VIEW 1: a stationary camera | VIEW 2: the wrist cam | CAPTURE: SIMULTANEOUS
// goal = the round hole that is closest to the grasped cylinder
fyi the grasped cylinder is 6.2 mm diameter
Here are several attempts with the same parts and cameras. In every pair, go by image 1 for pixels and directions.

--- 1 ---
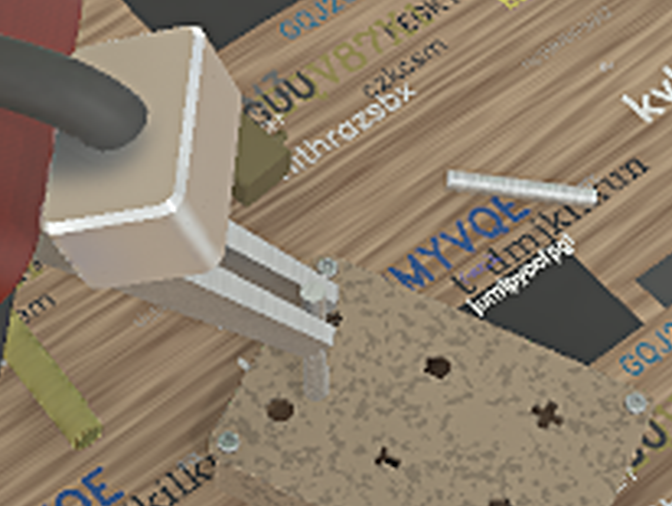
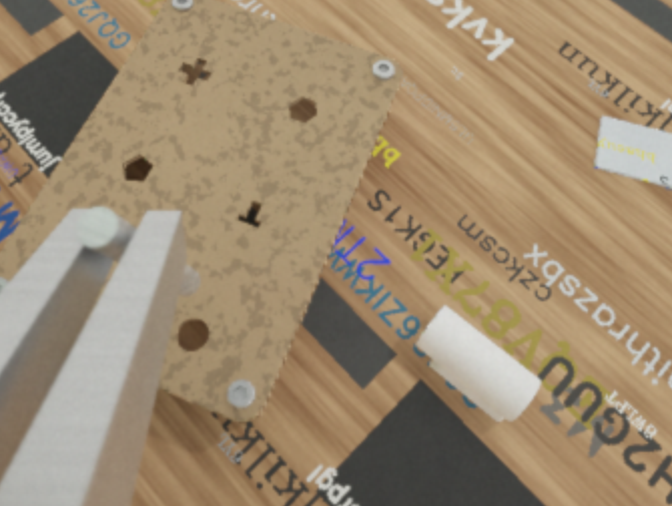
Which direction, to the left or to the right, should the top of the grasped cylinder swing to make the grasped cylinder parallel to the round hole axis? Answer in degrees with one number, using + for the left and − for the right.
-5

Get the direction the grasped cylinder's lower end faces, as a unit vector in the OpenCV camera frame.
[0.07, 0.60, 0.80]

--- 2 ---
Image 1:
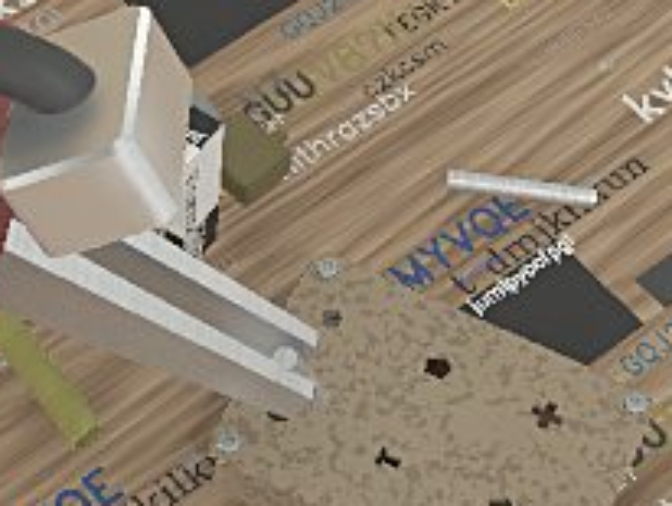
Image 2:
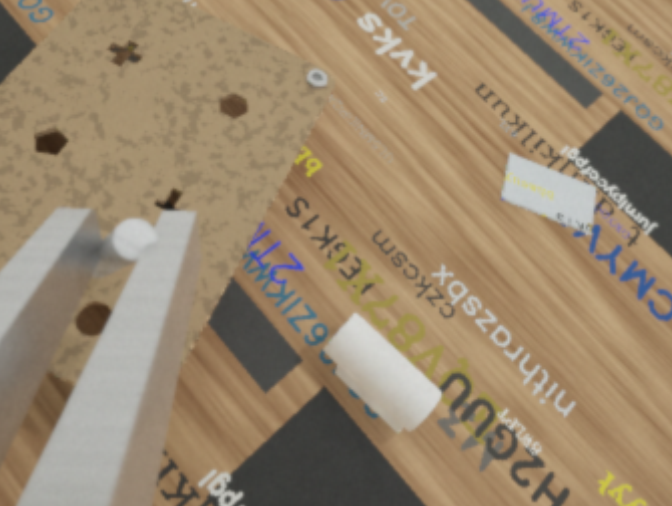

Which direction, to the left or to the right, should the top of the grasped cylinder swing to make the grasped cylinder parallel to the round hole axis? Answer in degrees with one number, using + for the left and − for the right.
-13

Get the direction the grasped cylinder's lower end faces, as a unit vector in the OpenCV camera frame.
[0.26, 0.28, 0.92]
